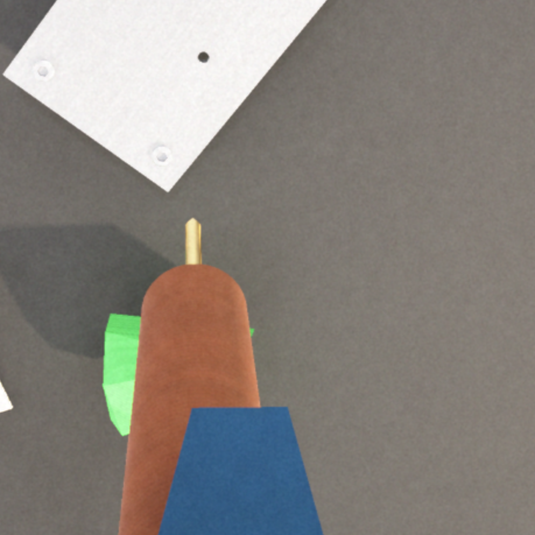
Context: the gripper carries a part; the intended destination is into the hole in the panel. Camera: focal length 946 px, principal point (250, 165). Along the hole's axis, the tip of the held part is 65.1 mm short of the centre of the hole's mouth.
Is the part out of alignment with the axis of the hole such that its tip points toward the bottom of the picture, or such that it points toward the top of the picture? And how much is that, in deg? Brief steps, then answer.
Tip at (192, 219)
30 mm back along its center line: (194, 330)
If it were straight, that would be at (184, 347)
The difference has a component of 16.0 px toward the top of the picture
At about 9.23 px/mm, that's 16.0 / 9.23 = 1.7 mm
Its rear end leans asin(1.7 / 30) = 3° that way, so its tip points toward the bottom of the picture
Answer: down, 3°
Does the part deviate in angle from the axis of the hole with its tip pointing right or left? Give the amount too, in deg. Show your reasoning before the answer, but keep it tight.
Tip at (192, 219)
30 mm back along its center line: (194, 330)
If it were straight, that would be at (184, 347)
The difference has a component of 10.8 px right
At about 10.6 px/mm, that's 10.8 / 10.6 = 1.0 mm
Its rear end leans asin(1.0 / 30) = 2° that way, so its tip points left
Answer: left, 2°
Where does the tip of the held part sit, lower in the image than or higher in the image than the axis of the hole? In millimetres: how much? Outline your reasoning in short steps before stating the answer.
Tip at (192, 219), hole at (203, 57)
Gap along the axis ≈ 65.1 mm
Pushed straight in, it lands at (202, 79)
Its miss has a component of 22.3 px toward the bottom of the picture
Scale that way ≈ 5.17 px/mm
Offset = 22.3 / 5.17 = 4.3 mm
Answer: lower, 4.3 mm
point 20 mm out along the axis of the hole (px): (201, 86)
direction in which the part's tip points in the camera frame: [-0.06, -0.30, 0.95]
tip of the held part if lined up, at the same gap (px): (194, 187)
